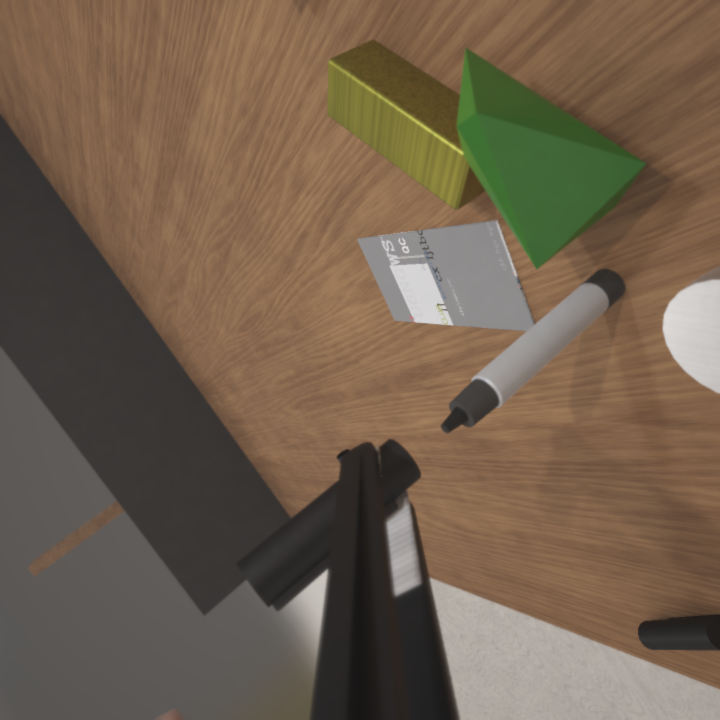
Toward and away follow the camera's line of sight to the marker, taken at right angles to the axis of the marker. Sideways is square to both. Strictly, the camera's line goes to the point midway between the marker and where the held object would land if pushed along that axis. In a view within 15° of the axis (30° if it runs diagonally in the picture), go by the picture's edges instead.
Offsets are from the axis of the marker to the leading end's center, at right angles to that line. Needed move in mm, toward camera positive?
-3 mm
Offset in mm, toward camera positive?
3 mm
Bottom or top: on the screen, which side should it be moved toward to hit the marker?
bottom
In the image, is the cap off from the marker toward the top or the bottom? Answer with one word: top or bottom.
top
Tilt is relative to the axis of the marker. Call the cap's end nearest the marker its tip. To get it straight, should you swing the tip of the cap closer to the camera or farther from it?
farther
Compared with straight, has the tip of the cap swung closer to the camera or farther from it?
closer
